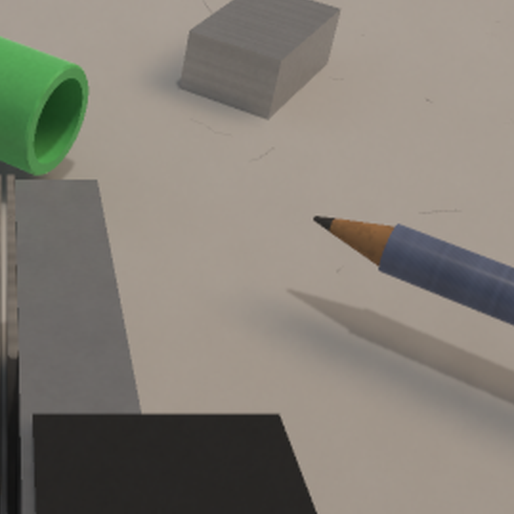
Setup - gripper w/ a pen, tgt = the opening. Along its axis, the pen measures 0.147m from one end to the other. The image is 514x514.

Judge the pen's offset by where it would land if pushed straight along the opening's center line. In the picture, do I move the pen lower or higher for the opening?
Move it lower in the picture.
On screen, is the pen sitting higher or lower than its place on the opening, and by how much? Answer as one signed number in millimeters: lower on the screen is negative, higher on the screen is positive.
+1 mm
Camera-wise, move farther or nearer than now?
Farther
